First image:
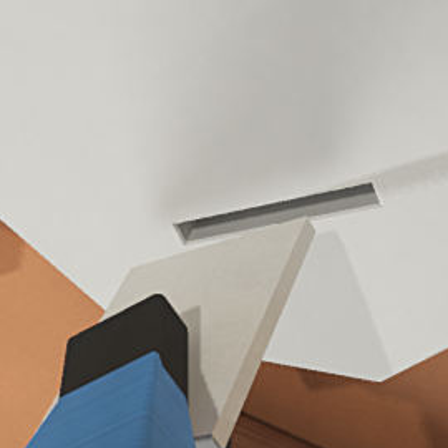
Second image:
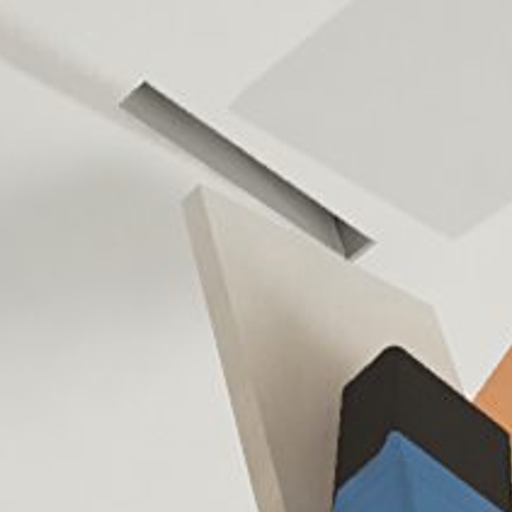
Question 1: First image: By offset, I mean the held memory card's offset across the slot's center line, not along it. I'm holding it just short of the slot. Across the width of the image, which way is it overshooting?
To the left.

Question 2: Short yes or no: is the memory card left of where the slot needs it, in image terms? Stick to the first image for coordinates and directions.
Yes

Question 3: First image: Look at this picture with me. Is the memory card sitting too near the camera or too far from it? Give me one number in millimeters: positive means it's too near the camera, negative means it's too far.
-3.7 mm

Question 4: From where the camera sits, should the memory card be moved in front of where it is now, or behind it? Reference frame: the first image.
in front

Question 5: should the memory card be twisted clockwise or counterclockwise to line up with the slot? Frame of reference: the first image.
clockwise
